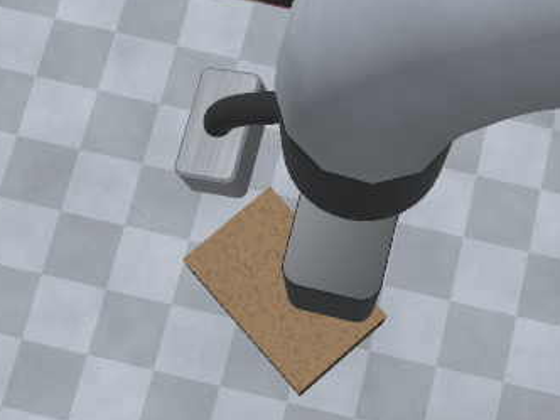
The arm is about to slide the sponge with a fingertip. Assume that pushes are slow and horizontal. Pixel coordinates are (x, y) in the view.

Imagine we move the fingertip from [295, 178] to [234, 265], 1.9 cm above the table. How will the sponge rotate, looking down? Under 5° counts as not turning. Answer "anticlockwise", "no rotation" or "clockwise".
anticlockwise
